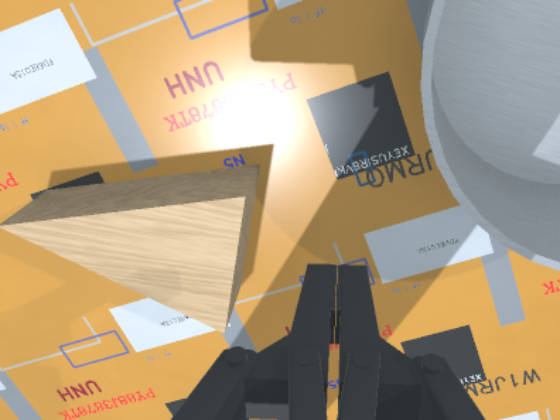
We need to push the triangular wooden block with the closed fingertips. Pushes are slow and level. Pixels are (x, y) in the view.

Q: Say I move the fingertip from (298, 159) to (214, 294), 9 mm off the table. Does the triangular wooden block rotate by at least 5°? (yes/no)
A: yes
